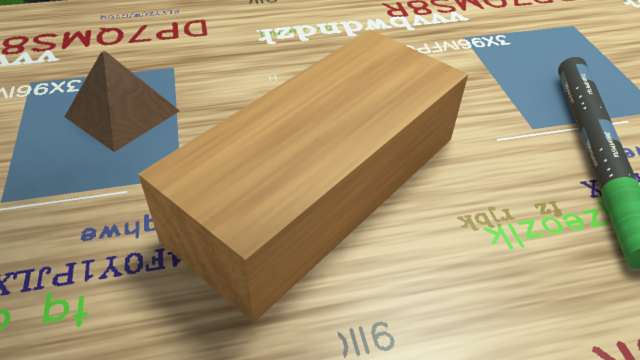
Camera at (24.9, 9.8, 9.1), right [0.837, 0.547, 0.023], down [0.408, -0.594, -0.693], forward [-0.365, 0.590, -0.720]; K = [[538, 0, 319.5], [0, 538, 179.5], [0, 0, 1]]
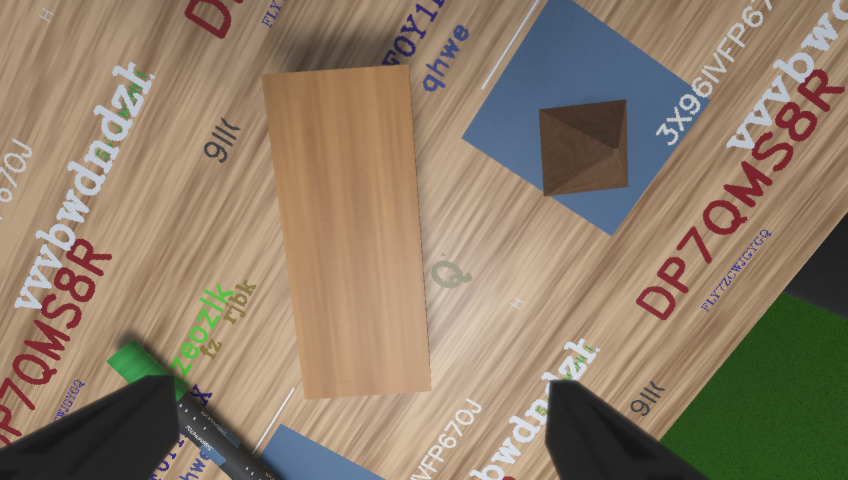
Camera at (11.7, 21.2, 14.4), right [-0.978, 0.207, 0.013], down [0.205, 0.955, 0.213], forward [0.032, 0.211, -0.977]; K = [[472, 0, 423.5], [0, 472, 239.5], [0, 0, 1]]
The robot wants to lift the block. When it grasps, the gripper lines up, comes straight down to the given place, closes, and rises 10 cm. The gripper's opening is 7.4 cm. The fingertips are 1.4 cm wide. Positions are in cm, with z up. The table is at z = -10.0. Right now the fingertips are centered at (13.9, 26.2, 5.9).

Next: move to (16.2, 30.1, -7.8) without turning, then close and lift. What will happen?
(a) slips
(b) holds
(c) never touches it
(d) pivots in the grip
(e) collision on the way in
b

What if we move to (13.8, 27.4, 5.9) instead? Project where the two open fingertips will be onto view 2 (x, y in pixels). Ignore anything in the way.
(199, 456) and (560, 459)

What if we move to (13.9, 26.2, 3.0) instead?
(233, 344) and (517, 348)

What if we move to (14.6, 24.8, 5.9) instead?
(114, 348) and (496, 353)

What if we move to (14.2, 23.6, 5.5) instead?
(127, 281) and (503, 287)

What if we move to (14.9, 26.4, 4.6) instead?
(162, 390) and (488, 393)

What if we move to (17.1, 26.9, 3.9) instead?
(99, 413) and (401, 416)
